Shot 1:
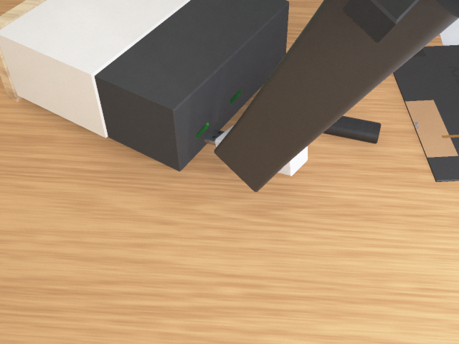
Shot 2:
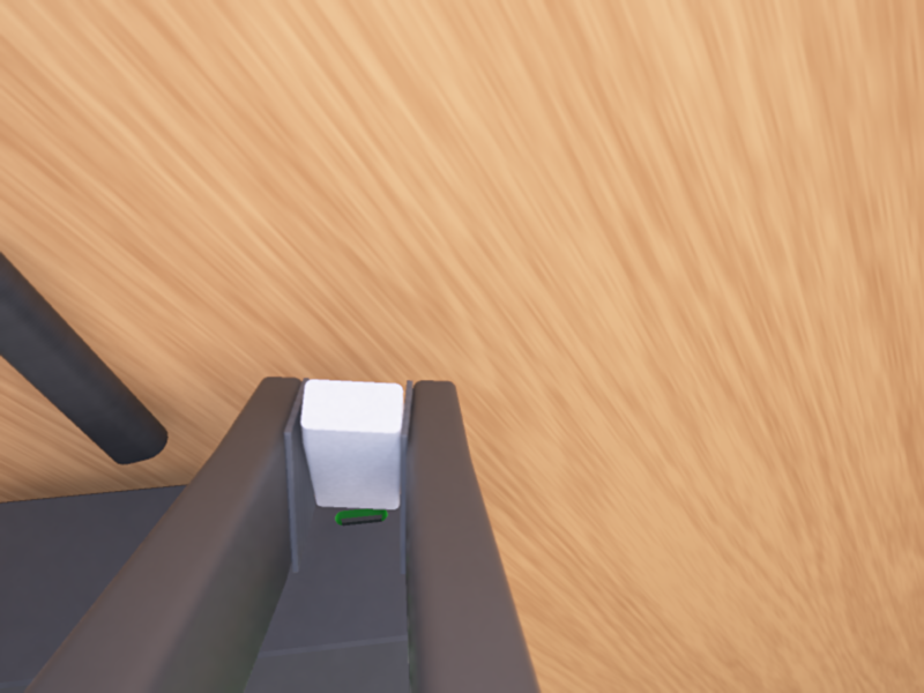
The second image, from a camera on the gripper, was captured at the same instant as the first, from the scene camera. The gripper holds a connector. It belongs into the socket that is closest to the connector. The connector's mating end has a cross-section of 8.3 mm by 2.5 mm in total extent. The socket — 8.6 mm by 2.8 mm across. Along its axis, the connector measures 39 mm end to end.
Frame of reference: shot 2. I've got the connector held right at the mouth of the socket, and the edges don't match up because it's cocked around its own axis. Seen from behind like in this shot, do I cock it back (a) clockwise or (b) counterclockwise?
b
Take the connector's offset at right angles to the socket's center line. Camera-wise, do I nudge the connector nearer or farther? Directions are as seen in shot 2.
nearer
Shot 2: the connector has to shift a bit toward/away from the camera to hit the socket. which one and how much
toward, 0.9 mm
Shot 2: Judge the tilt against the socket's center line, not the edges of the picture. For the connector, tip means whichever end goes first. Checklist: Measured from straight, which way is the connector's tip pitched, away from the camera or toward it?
The tip is pitched 11° away from the camera.
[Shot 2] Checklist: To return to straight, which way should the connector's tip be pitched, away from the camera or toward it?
The tip should be pitched 11° toward the camera.
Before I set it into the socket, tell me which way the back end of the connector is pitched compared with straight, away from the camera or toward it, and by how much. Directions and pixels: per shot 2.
Toward the camera by 11°
